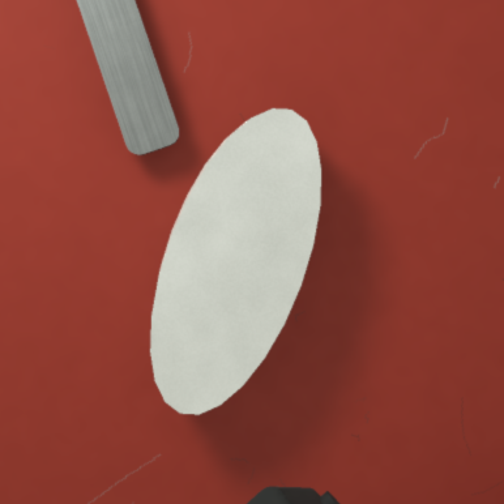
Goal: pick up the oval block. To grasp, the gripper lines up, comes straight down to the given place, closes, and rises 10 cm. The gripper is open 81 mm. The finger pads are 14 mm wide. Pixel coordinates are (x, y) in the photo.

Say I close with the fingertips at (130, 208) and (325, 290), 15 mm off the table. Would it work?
Yes
